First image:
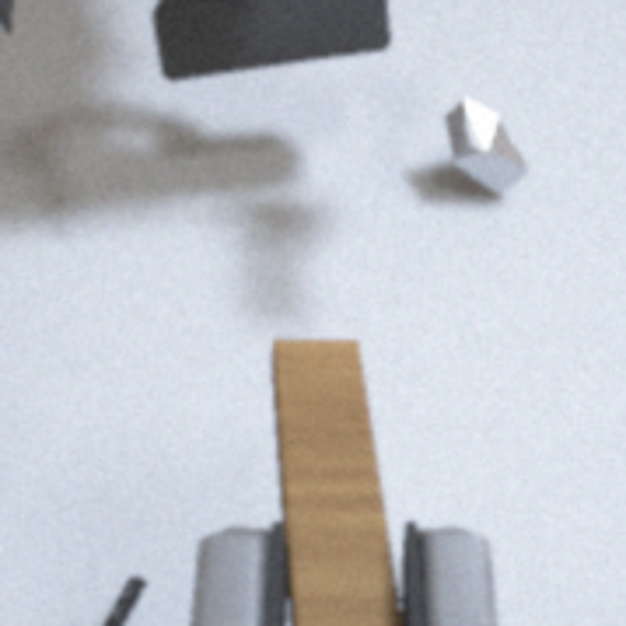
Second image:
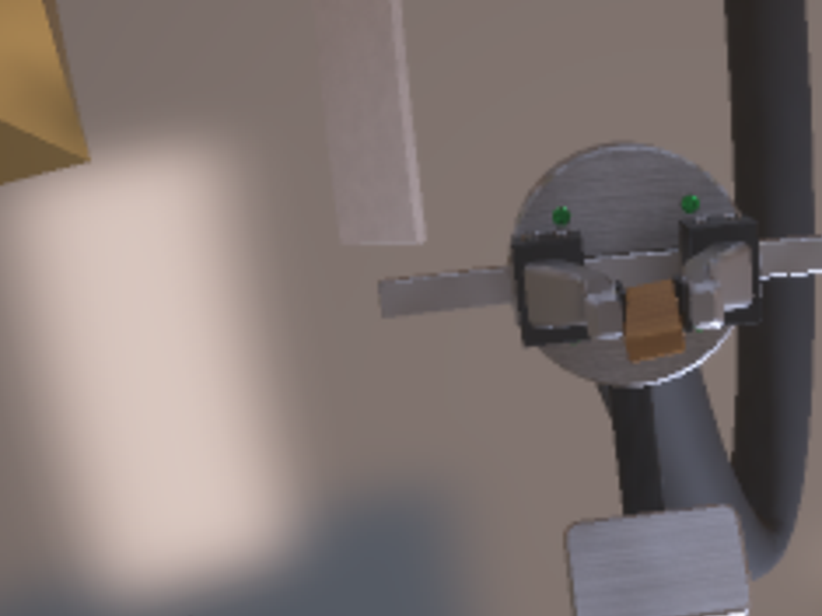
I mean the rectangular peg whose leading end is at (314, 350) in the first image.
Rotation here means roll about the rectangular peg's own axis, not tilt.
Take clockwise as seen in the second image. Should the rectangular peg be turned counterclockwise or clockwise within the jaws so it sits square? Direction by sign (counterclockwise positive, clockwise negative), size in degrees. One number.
-7

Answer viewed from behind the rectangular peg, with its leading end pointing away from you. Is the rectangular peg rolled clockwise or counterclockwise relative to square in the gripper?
clockwise

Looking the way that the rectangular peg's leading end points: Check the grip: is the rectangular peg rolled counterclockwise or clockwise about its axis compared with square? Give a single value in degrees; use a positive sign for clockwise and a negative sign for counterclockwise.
7

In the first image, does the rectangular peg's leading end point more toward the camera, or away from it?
away

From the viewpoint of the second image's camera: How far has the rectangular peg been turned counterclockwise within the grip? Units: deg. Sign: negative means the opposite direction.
7

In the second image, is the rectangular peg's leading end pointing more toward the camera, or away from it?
toward
